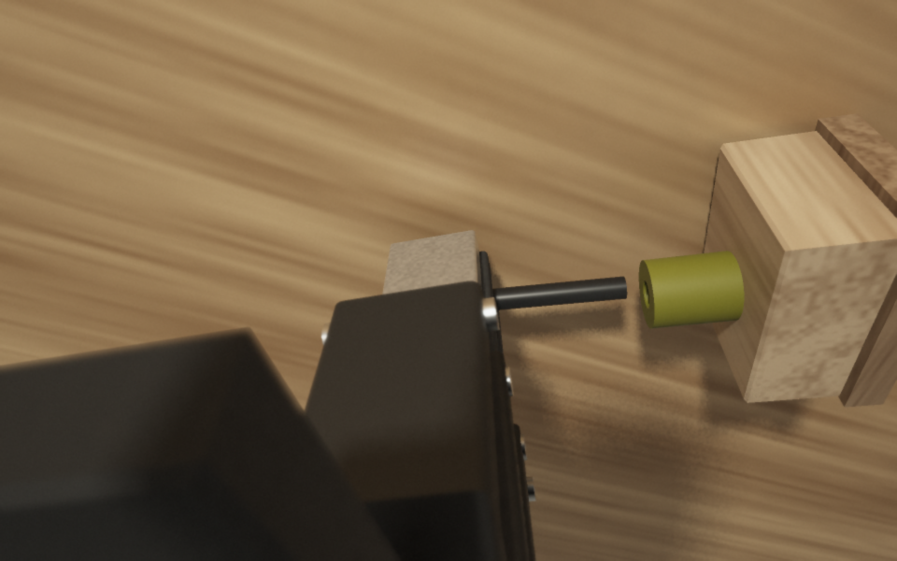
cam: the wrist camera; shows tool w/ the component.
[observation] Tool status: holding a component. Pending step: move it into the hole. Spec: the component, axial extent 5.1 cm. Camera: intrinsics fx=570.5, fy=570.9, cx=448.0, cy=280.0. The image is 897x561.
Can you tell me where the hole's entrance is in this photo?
[646, 294]
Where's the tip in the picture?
[624, 287]
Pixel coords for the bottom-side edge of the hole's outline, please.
[647, 307]
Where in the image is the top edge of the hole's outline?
[644, 281]
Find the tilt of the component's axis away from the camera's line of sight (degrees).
80
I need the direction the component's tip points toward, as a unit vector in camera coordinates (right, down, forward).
[0.99, -0.10, -0.13]
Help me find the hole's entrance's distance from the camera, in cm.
11.4 cm
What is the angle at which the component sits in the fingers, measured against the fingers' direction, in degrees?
92
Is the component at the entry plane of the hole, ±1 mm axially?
No
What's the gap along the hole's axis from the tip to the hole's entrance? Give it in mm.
3.1 mm
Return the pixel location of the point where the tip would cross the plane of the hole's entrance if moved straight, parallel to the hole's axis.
[641, 285]
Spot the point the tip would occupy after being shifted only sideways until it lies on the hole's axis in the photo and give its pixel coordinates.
[629, 296]
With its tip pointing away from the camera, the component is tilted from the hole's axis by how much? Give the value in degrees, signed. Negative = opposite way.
1
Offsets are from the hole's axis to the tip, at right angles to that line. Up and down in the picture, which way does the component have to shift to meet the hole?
Down
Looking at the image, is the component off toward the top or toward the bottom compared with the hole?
It's off toward the top of the image.
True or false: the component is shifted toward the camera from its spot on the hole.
False
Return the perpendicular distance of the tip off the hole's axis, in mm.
4.1
